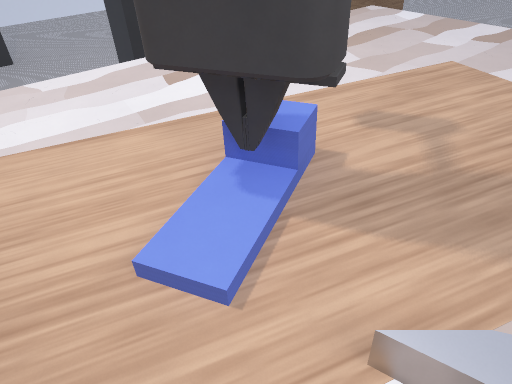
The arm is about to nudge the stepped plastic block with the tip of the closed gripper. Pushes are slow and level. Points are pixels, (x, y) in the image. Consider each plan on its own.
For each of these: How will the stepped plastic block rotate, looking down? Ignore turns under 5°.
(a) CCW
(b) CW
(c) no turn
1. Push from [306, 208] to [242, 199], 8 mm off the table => b
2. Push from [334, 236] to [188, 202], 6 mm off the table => b
